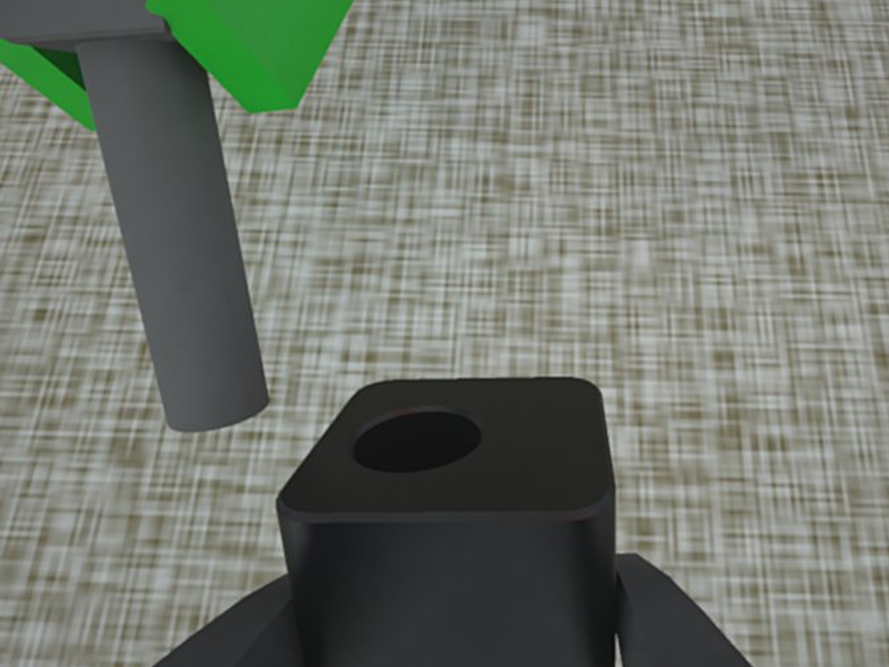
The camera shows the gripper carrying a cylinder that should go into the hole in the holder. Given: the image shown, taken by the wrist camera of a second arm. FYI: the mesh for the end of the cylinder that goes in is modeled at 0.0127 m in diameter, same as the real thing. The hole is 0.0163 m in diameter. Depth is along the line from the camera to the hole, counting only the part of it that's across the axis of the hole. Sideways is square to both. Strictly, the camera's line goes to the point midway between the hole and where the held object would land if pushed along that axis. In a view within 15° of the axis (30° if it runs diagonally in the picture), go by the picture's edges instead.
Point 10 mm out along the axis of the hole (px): (410, 363)
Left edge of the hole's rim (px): (352, 449)
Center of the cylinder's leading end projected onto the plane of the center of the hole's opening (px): (222, 422)
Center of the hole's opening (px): (417, 435)
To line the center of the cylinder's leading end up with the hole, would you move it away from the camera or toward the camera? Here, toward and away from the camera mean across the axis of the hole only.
Toward
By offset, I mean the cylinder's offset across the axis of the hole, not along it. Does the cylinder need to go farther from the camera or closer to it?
Closer to the camera, by 16 mm.
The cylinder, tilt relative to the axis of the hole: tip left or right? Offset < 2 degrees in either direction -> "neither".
neither
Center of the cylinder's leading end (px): (220, 410)
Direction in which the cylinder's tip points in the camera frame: [0.05, 0.96, 0.27]
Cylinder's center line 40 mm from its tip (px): (154, 105)
